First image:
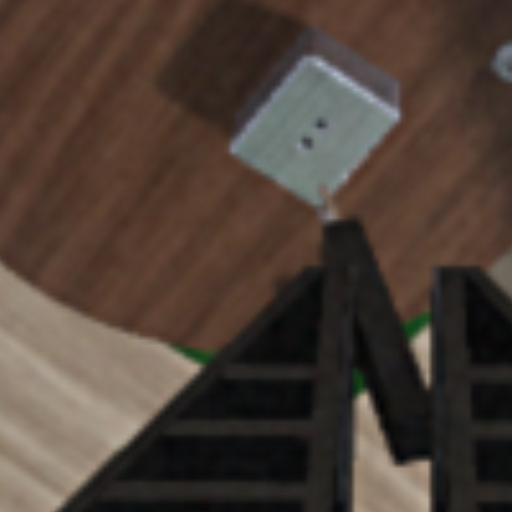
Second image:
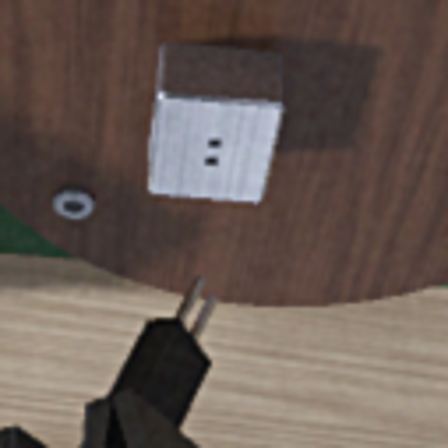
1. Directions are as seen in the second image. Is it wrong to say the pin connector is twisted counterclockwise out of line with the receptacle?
No
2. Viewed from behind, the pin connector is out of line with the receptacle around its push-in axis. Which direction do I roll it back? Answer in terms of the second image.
Clockwise
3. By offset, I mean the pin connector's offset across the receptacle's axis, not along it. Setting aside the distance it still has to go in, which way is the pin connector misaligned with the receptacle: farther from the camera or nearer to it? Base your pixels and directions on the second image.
Farther
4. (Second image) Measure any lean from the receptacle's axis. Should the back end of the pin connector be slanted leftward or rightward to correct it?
It should be slanted rightward.
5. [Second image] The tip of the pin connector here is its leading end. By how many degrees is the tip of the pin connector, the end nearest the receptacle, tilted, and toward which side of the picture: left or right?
21° to the right
